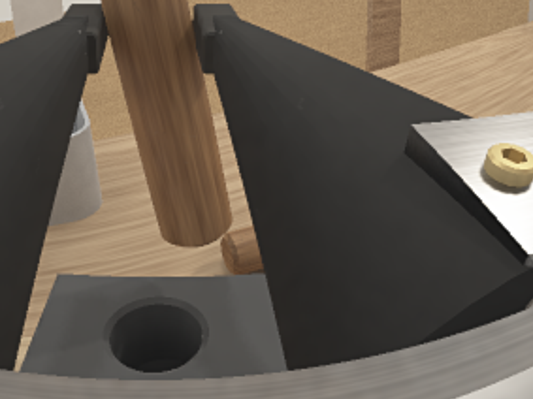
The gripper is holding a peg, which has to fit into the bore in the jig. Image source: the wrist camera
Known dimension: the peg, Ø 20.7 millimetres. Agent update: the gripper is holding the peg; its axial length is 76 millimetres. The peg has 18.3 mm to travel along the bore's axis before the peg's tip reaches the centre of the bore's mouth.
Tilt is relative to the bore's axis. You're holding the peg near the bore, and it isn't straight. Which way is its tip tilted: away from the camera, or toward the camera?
toward
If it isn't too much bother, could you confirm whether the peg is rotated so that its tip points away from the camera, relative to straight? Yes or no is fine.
No
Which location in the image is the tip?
(197, 230)
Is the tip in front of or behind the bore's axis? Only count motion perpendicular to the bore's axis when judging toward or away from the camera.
Behind
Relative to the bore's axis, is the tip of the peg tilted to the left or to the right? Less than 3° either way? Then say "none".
Right
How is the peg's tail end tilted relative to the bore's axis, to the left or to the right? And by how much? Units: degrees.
Left, 7.7°
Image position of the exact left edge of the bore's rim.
(108, 335)
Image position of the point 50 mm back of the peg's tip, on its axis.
(159, 64)
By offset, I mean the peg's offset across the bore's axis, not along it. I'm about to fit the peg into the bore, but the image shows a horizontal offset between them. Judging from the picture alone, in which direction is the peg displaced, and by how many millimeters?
Right, 14.1 mm.
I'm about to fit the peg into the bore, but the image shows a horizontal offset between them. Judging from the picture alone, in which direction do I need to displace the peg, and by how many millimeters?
Left, 14.1 mm.
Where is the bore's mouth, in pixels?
(155, 333)
